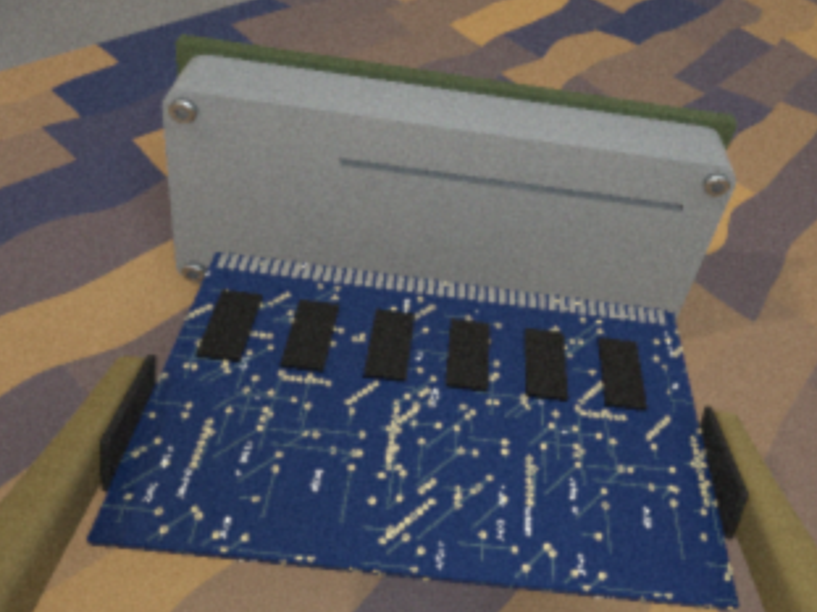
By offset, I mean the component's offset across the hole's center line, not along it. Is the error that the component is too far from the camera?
No
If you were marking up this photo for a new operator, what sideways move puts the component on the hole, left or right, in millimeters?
Right, 14.2 mm
